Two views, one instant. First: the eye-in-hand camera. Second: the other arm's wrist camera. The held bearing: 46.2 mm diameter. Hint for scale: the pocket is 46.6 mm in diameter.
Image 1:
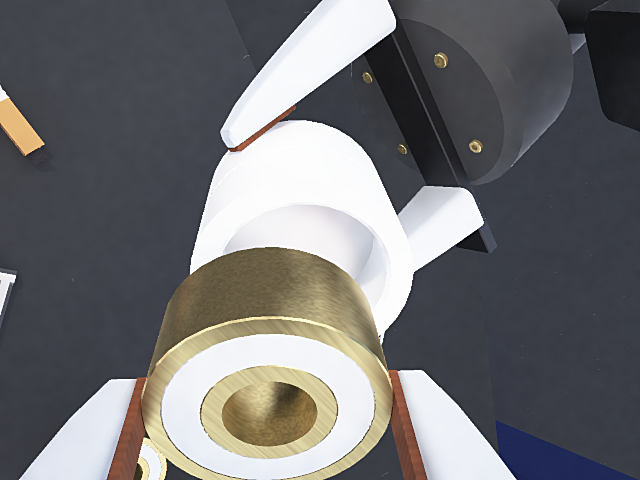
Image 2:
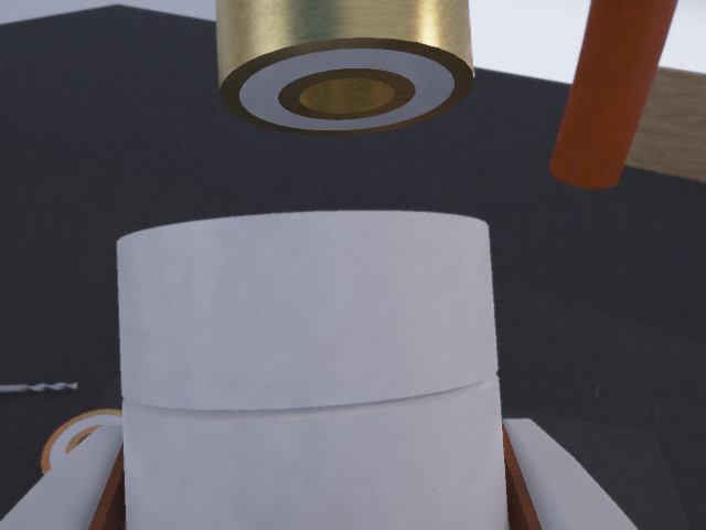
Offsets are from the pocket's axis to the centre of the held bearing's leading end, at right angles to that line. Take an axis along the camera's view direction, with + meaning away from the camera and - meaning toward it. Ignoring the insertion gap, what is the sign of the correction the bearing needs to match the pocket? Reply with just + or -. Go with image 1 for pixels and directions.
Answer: +

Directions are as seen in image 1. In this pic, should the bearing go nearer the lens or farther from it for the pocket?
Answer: Farther

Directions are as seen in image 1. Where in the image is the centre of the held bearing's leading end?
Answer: (270, 336)

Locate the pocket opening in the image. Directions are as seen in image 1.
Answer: (303, 282)

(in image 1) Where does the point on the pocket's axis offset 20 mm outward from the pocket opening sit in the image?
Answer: (307, 331)

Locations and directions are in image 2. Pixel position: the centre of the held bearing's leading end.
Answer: (346, 97)

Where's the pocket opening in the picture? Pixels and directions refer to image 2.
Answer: (307, 241)

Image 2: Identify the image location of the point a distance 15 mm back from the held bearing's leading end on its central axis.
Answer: (342, 18)

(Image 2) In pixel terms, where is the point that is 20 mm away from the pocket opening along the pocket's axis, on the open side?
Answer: (301, 127)

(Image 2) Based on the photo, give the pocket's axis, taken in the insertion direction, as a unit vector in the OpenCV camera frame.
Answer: [0.05, 1.00, -0.05]

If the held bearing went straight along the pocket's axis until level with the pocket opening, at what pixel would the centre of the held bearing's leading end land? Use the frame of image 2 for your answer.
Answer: (354, 241)

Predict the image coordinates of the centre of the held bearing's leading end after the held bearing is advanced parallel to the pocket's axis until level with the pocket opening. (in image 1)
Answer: (270, 268)
